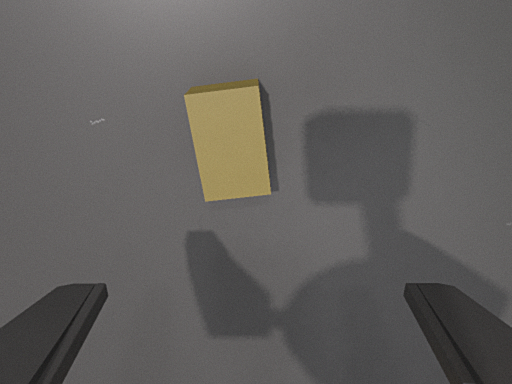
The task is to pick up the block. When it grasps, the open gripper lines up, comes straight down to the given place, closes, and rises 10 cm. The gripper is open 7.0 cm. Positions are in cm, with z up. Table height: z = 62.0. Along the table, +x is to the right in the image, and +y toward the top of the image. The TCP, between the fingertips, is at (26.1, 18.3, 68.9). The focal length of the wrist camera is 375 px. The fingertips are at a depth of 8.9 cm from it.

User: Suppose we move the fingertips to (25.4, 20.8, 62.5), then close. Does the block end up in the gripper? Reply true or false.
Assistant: true
